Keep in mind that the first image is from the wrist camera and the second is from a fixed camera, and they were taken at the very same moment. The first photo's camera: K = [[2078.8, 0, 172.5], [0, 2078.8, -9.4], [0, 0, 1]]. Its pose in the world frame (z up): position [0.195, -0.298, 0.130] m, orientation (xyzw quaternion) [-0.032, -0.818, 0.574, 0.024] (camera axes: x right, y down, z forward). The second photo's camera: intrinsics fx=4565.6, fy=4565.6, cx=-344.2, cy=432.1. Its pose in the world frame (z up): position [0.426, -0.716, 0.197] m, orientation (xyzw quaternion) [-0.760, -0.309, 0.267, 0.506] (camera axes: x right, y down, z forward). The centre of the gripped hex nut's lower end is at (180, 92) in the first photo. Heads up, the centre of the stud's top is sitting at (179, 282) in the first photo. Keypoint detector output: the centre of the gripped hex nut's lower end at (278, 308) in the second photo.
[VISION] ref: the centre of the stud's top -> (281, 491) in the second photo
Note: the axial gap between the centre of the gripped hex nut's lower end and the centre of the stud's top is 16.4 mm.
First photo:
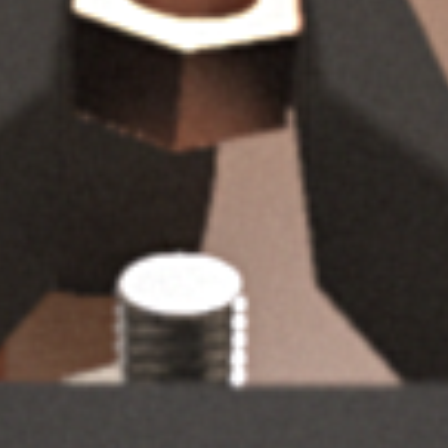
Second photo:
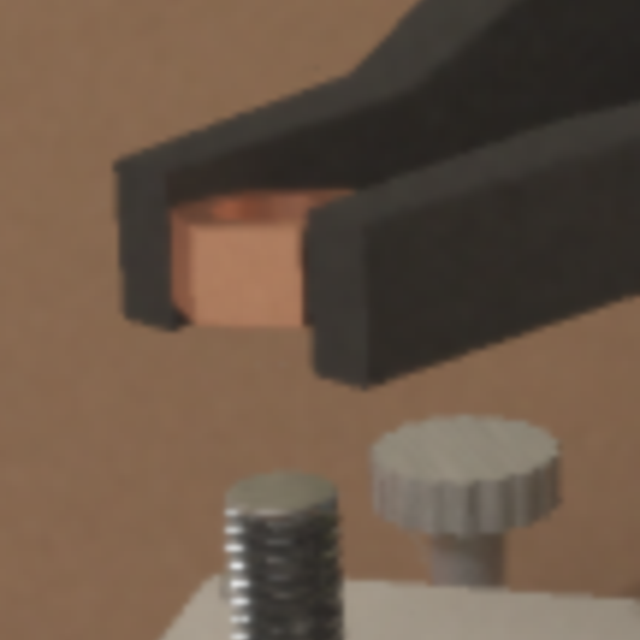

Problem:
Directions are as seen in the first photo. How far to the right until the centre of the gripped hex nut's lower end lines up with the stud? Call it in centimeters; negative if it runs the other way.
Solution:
0.00
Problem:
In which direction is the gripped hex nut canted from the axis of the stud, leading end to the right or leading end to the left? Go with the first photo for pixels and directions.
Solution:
Left
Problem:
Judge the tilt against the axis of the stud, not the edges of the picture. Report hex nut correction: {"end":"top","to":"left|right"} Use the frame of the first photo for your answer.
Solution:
{"end":"top","to":"left"}
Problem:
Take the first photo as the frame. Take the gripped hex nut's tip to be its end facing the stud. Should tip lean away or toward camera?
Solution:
toward
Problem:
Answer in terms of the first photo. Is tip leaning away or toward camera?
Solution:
away
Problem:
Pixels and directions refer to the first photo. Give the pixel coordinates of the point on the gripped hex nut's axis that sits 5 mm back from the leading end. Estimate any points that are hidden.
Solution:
(185, 33)
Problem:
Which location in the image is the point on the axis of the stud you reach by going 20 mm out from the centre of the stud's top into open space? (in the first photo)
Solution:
(180, 44)
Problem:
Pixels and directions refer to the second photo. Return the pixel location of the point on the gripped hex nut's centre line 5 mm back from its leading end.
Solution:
(276, 249)
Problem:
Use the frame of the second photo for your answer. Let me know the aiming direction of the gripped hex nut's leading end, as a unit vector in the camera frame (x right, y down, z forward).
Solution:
[0.07, 0.97, 0.23]
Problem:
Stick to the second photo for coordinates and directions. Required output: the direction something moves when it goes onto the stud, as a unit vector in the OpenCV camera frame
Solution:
[0.09, 0.93, 0.34]
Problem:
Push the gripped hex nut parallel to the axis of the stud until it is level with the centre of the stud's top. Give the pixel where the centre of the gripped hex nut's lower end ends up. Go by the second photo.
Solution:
(287, 489)
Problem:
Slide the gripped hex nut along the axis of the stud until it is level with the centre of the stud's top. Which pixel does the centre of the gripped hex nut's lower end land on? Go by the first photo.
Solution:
(179, 286)
